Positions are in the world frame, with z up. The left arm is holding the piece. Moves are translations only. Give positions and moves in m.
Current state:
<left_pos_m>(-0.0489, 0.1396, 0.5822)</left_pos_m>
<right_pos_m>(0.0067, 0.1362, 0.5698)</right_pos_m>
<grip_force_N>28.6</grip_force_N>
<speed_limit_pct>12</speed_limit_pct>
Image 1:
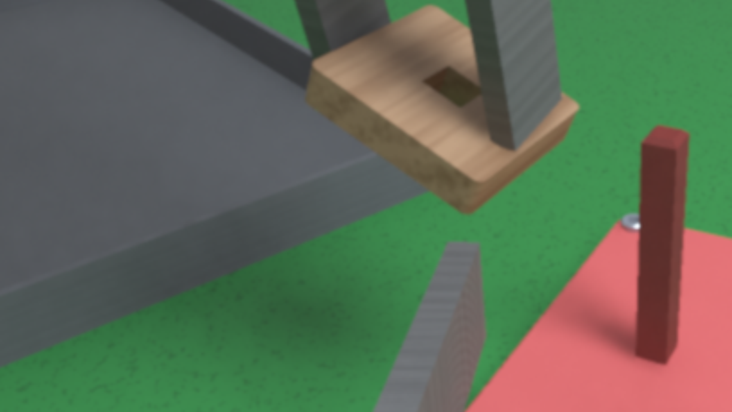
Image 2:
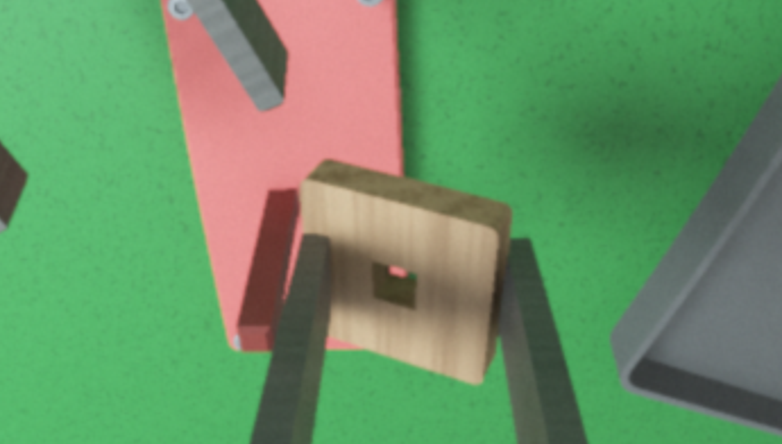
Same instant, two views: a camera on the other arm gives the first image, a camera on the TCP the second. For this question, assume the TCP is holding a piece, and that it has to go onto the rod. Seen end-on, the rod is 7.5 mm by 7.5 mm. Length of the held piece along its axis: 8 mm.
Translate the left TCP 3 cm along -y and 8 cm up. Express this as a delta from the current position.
(0.0000, -0.0300, 0.0800)
